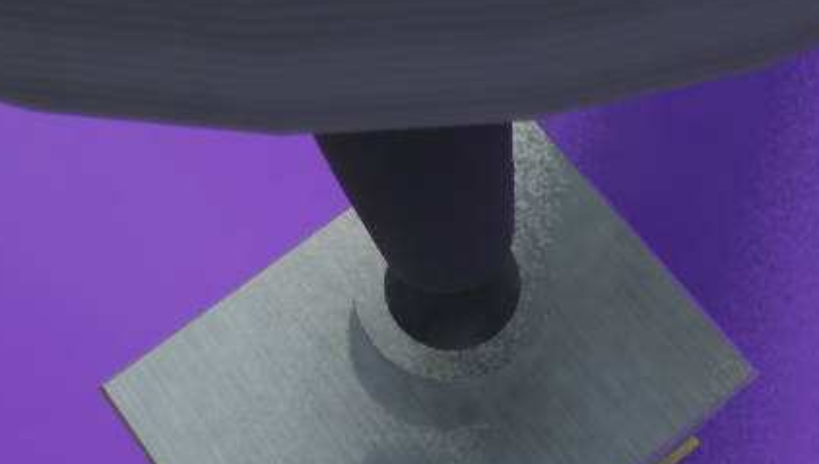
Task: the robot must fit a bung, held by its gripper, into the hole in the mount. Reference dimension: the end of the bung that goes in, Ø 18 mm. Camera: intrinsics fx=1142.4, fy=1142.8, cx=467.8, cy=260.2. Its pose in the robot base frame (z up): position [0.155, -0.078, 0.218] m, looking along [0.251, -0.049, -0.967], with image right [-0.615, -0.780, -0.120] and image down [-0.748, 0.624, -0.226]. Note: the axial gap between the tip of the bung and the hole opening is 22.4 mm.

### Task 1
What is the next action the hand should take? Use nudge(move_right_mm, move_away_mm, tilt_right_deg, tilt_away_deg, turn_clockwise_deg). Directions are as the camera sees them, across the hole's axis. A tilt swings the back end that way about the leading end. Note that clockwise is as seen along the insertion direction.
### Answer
nudge(0.1, 0.0, 4, -3, 0)
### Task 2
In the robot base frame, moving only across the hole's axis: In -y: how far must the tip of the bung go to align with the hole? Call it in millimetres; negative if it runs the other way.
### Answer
0.1
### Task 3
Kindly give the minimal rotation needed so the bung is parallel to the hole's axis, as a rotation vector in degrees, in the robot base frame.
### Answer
[2, -4, -1]
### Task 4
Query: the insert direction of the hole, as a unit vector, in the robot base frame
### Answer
[0.00, 0.13, -0.99]
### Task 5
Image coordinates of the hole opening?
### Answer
(452, 283)
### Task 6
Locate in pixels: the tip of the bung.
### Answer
(445, 228)
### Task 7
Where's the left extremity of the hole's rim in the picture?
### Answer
(383, 290)
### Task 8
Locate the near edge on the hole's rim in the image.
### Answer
(458, 350)
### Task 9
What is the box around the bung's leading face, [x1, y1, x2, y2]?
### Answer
[378, 166, 514, 293]
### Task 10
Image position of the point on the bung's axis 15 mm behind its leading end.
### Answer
(430, 174)
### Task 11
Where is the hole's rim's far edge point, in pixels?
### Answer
(445, 219)
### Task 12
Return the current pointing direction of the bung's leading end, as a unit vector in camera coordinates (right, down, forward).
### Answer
[0.09, 0.34, 0.93]
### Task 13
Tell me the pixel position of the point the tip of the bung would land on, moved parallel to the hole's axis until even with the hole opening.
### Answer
(451, 283)
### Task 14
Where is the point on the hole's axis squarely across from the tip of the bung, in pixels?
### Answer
(446, 228)
